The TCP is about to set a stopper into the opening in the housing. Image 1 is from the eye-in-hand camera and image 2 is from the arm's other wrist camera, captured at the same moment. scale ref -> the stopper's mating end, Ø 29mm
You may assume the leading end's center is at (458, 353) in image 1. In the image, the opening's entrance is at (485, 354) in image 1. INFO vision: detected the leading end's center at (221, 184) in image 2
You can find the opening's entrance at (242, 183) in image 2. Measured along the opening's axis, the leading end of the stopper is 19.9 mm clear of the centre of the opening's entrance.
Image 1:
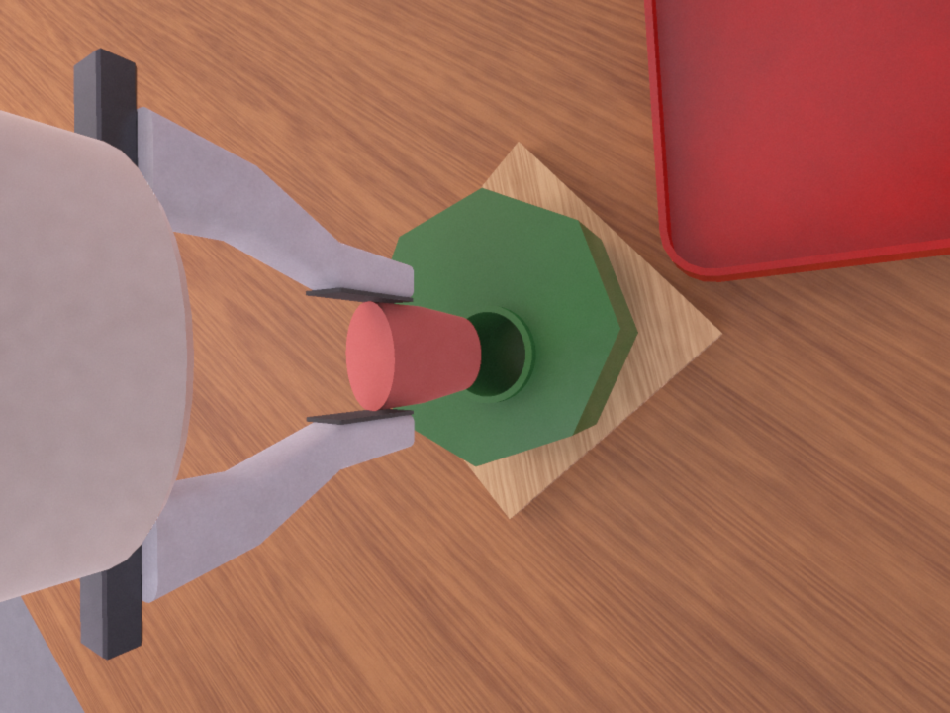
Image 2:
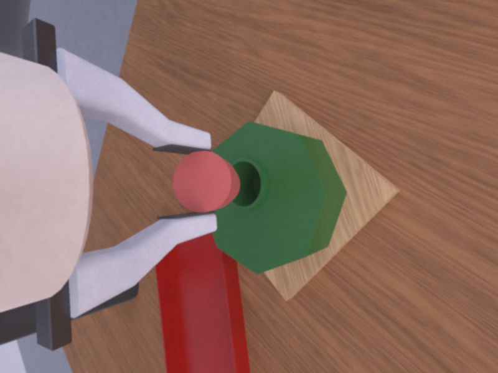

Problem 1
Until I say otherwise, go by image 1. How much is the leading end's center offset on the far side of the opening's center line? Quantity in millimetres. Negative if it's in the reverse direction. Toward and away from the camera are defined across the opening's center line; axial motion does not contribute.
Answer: 0.0
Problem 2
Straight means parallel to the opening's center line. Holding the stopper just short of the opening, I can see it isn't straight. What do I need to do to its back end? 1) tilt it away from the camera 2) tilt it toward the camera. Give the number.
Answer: 2
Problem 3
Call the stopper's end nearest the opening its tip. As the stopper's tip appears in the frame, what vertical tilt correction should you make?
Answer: Tip tilted down
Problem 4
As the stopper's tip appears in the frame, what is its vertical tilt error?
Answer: Tip tilted up
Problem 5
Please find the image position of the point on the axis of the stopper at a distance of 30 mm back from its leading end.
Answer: (371, 356)
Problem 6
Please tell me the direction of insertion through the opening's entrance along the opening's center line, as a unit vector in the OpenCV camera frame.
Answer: [0.45, -0.01, 0.89]
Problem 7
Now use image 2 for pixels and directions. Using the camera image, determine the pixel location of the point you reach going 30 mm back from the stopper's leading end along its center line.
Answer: (202, 181)
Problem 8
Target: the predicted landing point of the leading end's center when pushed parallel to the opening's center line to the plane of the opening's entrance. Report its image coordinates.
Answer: (242, 184)
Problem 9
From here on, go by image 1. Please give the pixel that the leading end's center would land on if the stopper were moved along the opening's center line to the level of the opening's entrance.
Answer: (485, 353)
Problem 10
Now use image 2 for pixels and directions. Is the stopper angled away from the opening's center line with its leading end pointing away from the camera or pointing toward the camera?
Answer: away
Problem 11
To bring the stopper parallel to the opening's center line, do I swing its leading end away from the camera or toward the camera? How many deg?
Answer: toward, 26°
